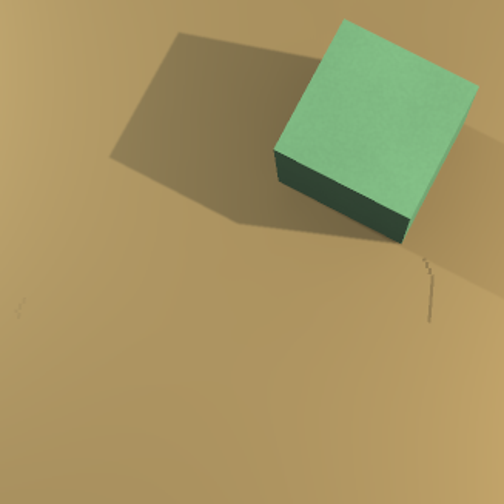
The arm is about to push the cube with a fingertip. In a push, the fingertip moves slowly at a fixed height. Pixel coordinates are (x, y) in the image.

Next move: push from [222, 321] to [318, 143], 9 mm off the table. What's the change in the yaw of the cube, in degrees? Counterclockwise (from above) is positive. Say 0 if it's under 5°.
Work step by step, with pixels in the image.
In the image, it goes mostly up.
The center of mass is at [373, 136]. Projected to the push's height, it's at [373, 141].
The push's line passes left of the center of mass.
Pushing up, left of the center of mass, turns it clockwise.
Answer: -24
